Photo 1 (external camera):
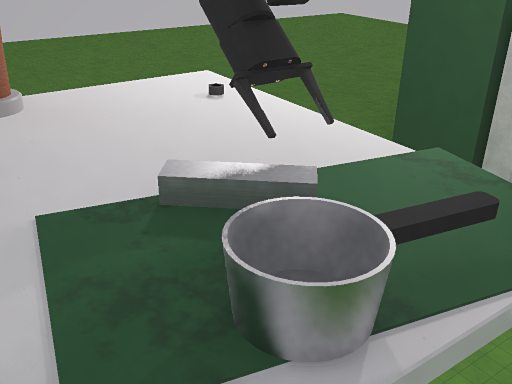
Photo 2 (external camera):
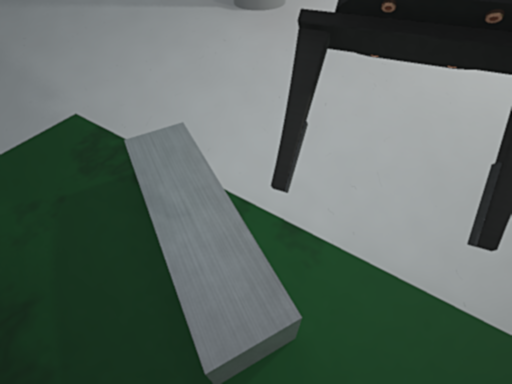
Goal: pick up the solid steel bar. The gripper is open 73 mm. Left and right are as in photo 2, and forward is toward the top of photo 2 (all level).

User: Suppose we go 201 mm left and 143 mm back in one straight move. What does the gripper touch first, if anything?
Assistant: The pan
